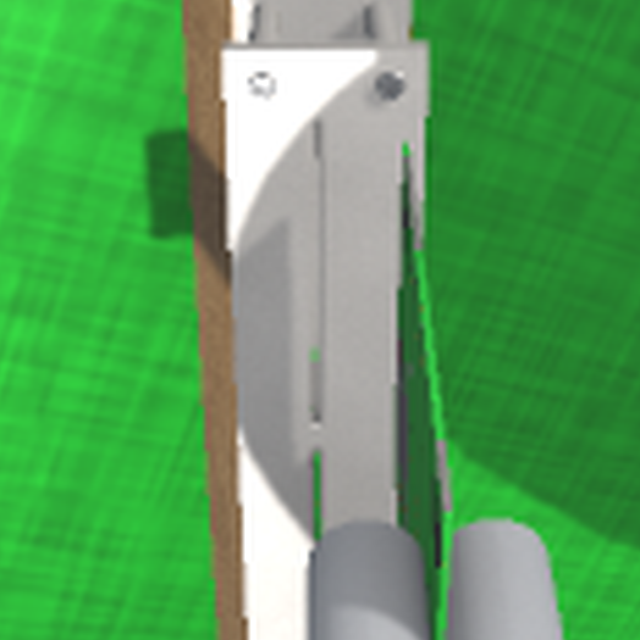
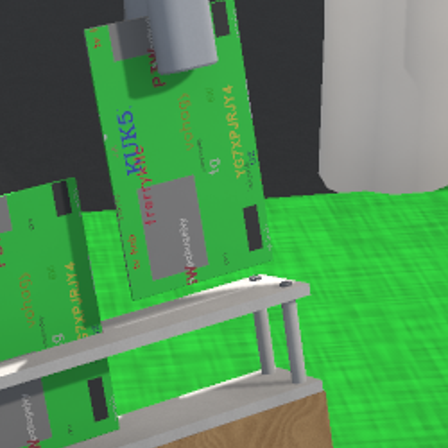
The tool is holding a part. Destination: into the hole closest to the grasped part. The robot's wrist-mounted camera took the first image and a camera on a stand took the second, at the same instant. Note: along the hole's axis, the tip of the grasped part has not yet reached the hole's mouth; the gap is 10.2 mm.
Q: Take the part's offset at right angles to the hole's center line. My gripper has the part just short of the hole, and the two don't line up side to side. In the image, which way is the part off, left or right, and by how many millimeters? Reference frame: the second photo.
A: Right, 7.3 mm

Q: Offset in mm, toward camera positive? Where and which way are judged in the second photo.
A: 10.6 mm

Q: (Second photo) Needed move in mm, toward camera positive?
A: -10.6 mm
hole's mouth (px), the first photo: [315, 282]
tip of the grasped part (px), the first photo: [400, 307]
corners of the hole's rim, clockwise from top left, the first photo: [310, 129], [318, 129], [320, 420], [313, 420]
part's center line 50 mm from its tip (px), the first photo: [417, 508]
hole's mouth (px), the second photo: [186, 306]
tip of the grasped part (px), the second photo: [204, 280]
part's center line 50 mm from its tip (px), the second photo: [178, 128]
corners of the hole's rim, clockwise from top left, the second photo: [118, 326], [249, 286], [251, 287], [119, 326]
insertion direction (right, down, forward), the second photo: [0.18, 0.94, 0.29]
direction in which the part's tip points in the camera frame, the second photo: [0.19, 0.94, 0.27]
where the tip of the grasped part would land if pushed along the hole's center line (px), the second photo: [208, 310]
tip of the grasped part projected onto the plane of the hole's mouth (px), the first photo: [396, 275]
